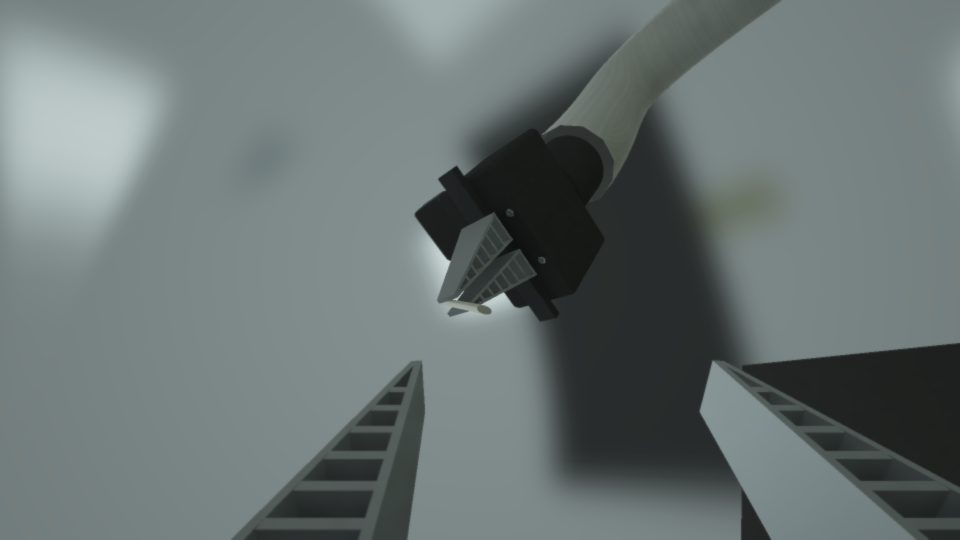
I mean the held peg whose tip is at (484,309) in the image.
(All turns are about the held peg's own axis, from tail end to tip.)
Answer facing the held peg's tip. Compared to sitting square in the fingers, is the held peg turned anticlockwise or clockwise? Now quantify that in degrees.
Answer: Anticlockwise, 32°

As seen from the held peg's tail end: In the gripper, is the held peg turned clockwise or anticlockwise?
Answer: Clockwise

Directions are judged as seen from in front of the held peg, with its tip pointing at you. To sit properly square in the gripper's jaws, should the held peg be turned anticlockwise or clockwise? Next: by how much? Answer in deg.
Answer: Clockwise, 32°

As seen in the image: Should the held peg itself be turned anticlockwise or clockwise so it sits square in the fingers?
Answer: Clockwise
